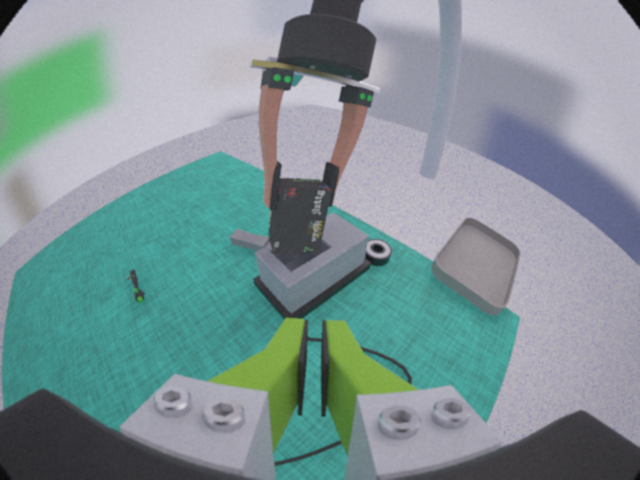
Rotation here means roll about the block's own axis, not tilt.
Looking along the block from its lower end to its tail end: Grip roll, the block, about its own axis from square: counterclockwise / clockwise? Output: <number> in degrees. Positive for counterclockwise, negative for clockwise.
+6.0

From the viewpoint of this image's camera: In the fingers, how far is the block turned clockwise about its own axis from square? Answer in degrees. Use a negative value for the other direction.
+6.0

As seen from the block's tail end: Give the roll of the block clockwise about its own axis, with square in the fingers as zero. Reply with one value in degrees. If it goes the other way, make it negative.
+6.0

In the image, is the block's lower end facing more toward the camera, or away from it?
away

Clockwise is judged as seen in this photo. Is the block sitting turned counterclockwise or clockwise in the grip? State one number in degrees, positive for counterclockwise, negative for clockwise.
-6.0
